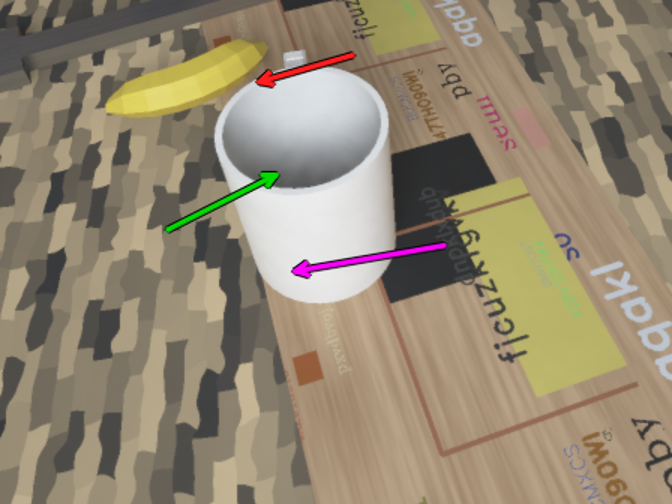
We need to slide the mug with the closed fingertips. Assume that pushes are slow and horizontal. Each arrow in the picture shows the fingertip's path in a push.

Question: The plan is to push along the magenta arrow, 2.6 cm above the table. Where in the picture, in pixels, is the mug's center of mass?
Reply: [314, 186]

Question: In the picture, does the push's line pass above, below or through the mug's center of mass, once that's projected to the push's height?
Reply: Below it

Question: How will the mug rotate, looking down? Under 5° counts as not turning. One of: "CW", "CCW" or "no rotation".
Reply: CW
